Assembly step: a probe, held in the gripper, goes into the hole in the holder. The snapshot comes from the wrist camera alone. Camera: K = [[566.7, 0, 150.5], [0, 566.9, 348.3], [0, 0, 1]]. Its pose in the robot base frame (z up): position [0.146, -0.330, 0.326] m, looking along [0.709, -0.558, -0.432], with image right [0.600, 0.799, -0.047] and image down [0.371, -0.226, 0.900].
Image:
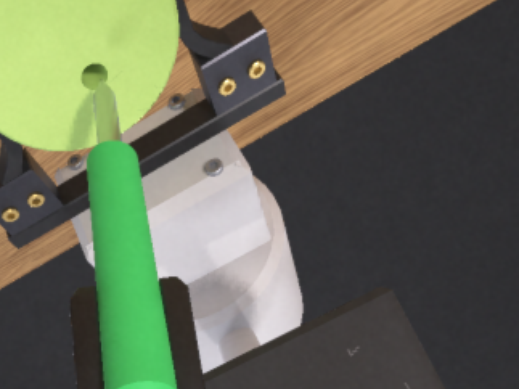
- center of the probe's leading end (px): [102, 80]
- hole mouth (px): [94, 76]
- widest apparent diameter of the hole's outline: 28 px
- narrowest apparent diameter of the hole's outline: 25 px
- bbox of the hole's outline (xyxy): [81, 63, 107, 89]
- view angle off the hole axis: 33°
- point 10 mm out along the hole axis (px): [108, 105]
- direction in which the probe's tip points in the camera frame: [-0.12, -0.80, 0.59]
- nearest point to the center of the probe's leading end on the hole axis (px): [103, 96]
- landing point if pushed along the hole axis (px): [92, 61]
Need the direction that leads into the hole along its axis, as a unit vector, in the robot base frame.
[-0.11, -0.36, -0.93]
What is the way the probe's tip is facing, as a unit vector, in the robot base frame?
[0.06, -0.24, -0.97]
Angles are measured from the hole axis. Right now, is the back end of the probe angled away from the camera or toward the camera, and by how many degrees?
Toward the camera, 7 degrees
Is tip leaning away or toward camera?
away
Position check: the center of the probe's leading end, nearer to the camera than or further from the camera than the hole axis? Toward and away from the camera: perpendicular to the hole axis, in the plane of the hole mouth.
nearer
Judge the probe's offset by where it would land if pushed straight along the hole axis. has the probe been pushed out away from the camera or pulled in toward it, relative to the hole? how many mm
pulled in toward the camera, 3 mm
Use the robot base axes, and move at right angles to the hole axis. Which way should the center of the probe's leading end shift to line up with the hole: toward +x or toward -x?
+x
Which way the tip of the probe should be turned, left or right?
It should be turned to the left.
